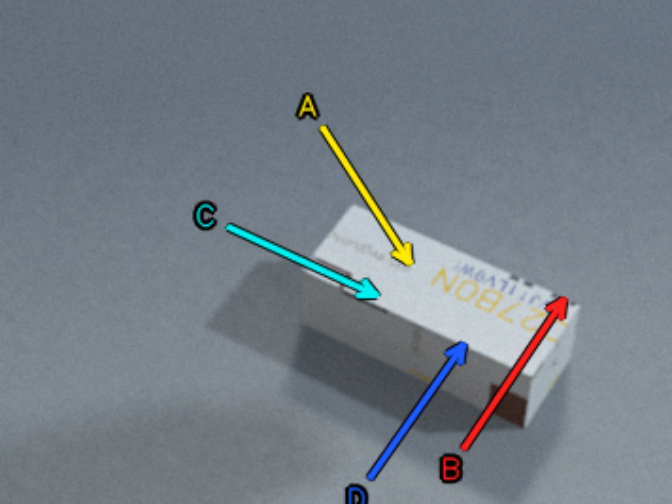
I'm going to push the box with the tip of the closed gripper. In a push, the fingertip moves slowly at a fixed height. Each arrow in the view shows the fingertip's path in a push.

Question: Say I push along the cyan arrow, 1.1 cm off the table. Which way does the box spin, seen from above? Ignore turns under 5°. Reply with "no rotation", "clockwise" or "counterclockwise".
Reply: no rotation
